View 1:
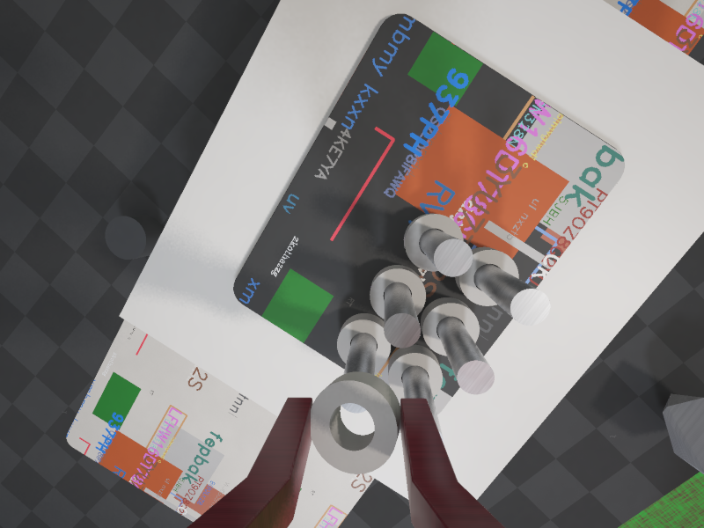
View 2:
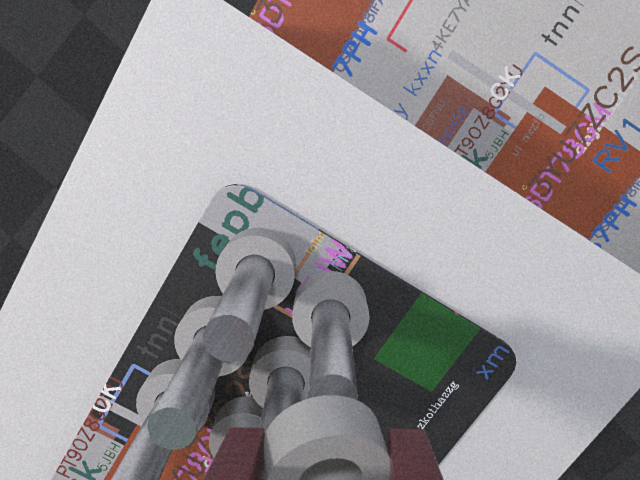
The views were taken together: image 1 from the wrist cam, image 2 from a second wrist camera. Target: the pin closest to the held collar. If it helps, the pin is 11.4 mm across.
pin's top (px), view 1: (355, 397)
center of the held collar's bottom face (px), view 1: (360, 413)
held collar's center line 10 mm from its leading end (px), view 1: (351, 426)
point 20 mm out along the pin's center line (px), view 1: (349, 436)
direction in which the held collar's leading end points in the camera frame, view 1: [0.25, 0.05, 0.97]
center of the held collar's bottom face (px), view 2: (321, 438)
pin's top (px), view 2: (332, 396)
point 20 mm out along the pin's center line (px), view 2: (334, 456)
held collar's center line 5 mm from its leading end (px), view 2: (325, 458)
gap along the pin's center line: 12.1 mm
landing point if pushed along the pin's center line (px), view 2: (322, 404)
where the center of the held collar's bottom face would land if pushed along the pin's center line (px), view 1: (363, 391)
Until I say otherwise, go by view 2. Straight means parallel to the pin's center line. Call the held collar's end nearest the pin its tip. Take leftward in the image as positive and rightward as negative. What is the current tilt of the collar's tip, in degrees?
9°
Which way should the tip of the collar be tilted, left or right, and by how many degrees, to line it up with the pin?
Right, 9 degrees
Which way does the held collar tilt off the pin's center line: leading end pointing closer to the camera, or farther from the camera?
closer
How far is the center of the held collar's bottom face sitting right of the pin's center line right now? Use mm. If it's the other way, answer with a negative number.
-2.5
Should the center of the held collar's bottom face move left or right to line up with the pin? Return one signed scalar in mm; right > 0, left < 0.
2.5
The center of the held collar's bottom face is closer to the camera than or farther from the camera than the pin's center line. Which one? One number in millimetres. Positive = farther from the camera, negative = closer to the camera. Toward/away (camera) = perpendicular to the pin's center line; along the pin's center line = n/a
1.9
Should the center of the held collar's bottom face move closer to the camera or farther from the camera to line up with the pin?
closer
